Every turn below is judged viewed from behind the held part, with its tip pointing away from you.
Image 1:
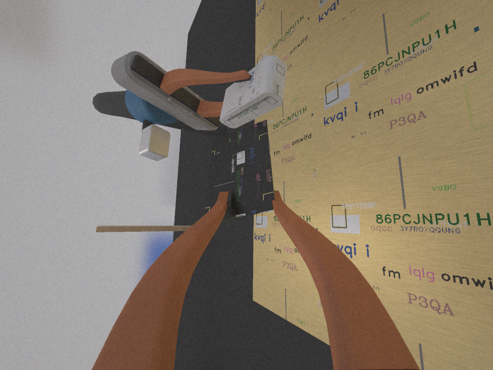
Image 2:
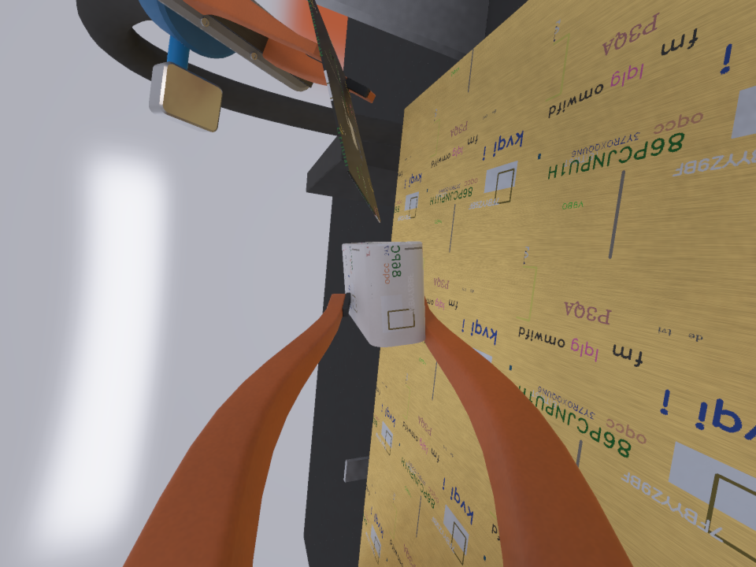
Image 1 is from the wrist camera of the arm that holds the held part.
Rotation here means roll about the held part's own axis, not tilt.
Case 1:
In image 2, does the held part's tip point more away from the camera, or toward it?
Toward
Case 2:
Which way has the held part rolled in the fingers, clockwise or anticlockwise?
Anticlockwise
